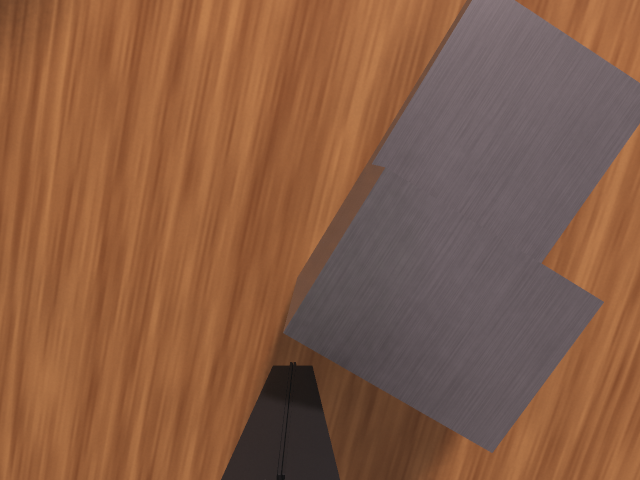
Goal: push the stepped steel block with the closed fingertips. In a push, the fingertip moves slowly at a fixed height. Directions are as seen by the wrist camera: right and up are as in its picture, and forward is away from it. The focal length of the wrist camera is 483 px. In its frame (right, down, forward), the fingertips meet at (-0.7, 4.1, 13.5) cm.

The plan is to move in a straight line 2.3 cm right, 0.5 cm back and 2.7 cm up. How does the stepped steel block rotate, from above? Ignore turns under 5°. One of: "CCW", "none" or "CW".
none
